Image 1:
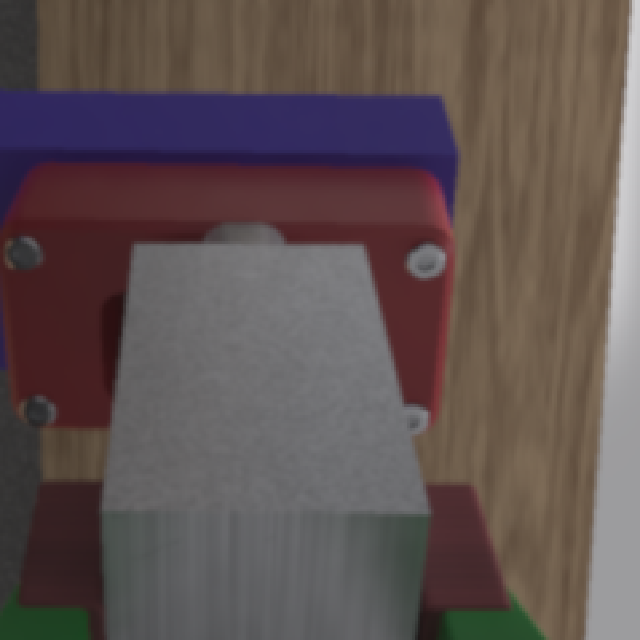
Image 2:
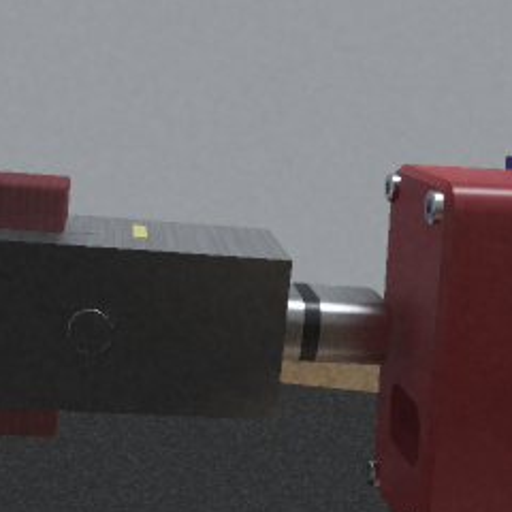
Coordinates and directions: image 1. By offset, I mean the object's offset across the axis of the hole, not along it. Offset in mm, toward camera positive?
17.7 mm
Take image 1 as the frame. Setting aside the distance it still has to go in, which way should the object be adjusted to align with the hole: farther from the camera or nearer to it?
Farther
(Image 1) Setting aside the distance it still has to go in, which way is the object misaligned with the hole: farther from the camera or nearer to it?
Nearer
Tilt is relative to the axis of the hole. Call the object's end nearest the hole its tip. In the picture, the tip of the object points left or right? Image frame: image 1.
left
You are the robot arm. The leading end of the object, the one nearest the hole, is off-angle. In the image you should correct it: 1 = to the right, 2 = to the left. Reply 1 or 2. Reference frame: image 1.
1
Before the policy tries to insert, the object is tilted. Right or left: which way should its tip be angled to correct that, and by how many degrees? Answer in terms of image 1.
Right, 3 degrees
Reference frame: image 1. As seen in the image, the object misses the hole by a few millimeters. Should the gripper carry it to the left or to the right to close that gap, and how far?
To the left, 15.8 mm
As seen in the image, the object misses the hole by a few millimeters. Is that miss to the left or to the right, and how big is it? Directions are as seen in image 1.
To the right, 15.8 mm
